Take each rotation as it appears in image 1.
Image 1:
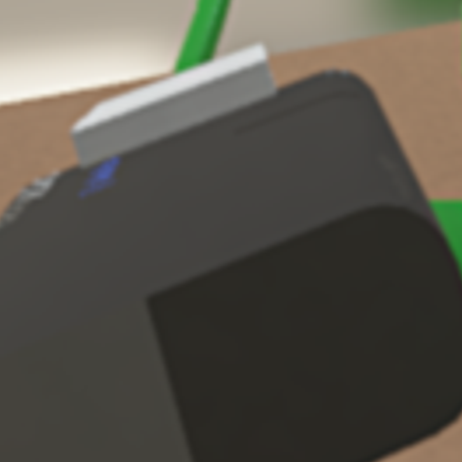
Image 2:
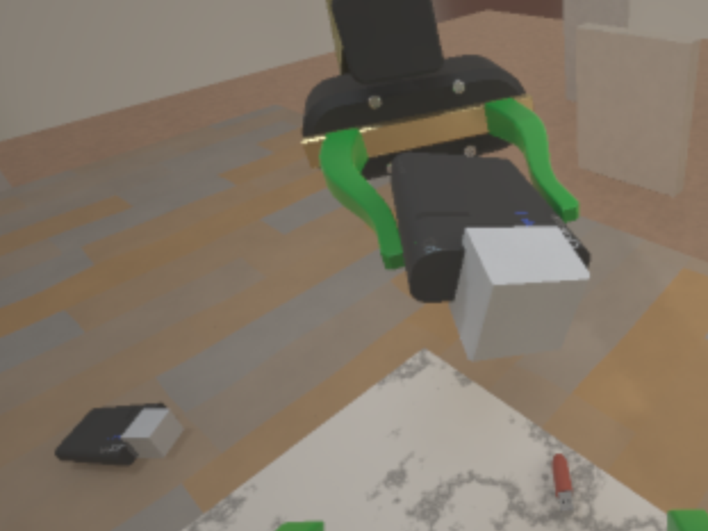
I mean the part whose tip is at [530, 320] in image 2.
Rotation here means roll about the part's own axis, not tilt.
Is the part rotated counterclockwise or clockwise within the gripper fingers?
Counterclockwise
